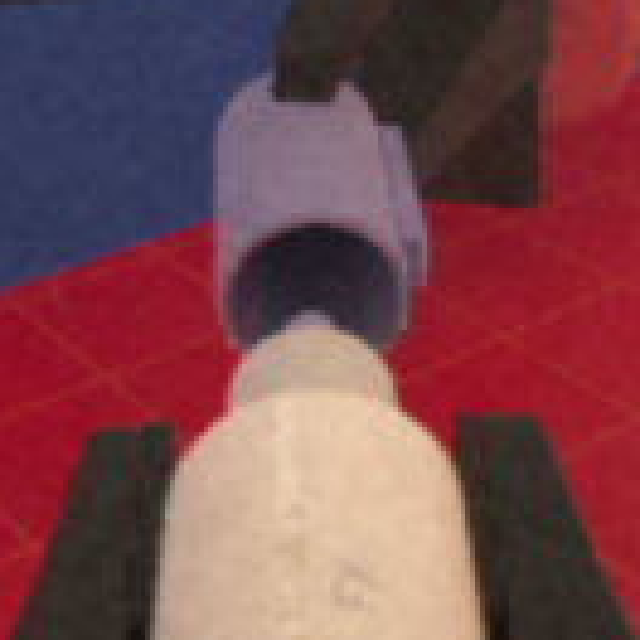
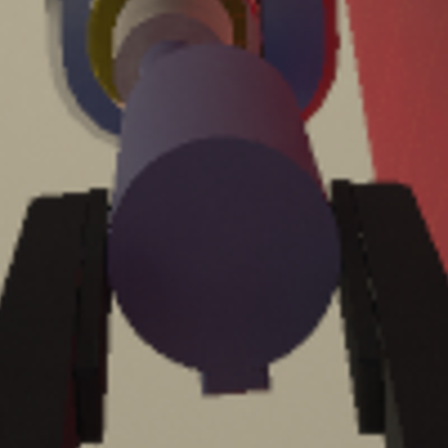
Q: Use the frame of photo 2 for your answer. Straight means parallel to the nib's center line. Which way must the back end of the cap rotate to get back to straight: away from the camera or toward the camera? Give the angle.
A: Away from the camera, 2.5°

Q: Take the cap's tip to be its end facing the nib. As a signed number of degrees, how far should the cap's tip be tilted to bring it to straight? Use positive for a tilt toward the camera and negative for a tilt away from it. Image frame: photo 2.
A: +2.5°

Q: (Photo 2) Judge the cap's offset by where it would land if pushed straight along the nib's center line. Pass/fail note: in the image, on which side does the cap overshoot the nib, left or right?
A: Right

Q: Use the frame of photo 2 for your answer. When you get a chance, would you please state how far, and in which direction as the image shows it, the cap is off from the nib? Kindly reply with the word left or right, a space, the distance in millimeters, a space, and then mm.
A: right 4 mm

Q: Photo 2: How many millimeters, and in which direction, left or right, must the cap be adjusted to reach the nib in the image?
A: 4 mm, left
